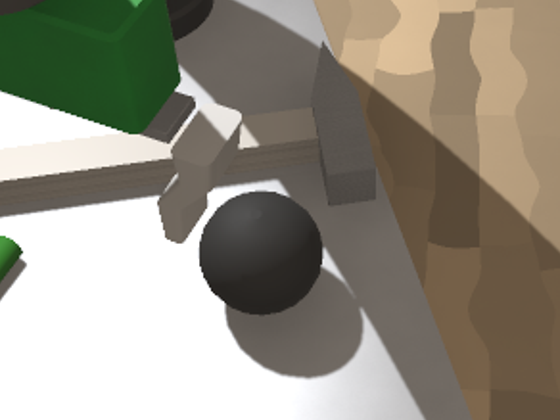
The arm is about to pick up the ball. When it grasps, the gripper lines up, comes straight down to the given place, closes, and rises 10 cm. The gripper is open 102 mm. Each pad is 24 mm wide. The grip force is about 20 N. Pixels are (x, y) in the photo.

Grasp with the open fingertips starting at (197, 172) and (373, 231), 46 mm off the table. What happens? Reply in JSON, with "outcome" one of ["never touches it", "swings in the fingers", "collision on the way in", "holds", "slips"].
{"outcome": "slips"}
